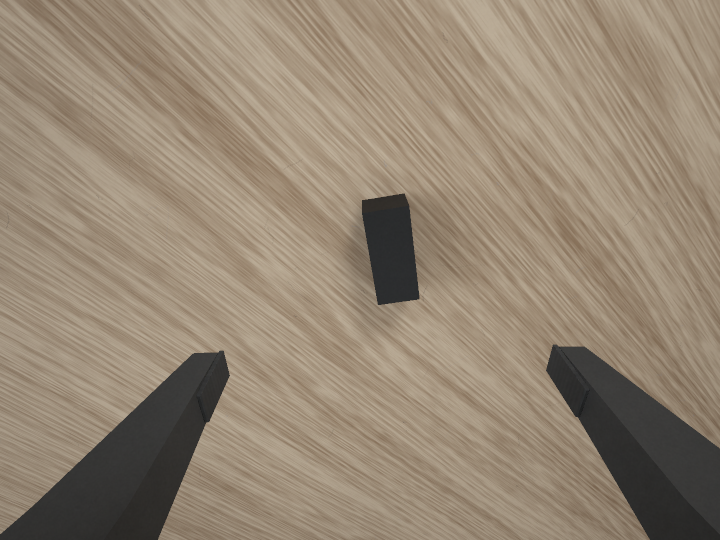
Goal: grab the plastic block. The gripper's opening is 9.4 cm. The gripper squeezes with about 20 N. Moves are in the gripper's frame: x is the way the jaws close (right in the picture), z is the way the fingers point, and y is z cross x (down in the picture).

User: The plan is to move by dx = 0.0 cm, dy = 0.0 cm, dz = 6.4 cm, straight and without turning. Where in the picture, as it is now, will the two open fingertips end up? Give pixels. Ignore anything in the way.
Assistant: (273, 265) and (483, 260)

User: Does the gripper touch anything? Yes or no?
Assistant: No

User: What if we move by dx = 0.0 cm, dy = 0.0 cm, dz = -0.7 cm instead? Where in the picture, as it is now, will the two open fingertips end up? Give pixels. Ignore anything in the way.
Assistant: (219, 379) and (560, 374)

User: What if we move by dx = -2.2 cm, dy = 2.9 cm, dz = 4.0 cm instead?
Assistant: (218, 353) and (438, 349)

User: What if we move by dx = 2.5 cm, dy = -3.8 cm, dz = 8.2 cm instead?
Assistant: (327, 170) and (541, 165)

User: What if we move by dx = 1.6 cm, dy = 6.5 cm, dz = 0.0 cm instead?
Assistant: (301, 496) and (554, 493)

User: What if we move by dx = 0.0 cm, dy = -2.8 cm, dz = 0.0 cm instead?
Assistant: (206, 279) and (571, 272)

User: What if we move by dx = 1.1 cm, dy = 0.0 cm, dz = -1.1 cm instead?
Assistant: (253, 389) and (607, 384)

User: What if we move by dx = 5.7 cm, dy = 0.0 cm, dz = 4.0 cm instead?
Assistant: (406, 290) and (651, 285)

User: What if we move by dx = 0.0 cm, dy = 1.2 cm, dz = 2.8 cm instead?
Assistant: (257, 337) and (508, 332)
